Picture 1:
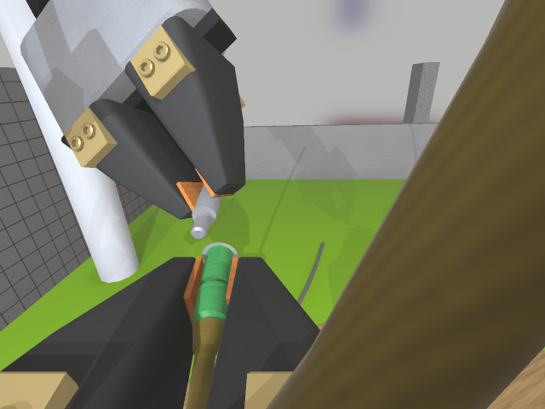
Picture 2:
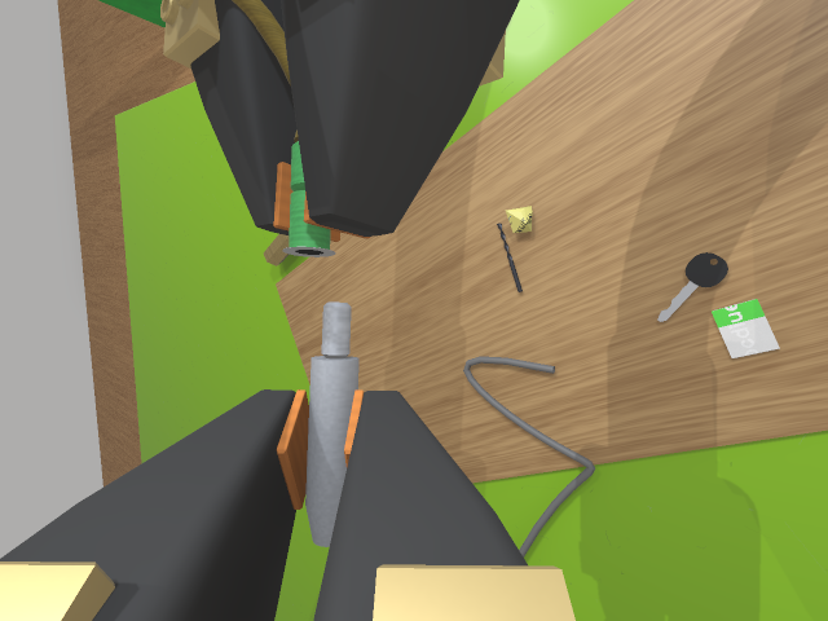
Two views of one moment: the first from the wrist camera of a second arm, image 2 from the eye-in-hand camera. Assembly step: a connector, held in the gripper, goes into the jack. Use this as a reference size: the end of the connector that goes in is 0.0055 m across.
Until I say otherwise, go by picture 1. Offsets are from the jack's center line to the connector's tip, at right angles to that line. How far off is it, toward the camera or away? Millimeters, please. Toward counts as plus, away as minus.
-3 mm
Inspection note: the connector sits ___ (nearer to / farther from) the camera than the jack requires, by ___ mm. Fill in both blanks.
Farther from, 3 mm
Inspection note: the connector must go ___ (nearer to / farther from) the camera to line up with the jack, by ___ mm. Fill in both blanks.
Nearer to, 3 mm
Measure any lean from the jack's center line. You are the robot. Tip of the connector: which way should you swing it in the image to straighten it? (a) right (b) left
a
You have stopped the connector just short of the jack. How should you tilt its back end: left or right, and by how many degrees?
Left, 2°
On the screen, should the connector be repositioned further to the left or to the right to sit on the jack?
It should be repositioned further to the right.
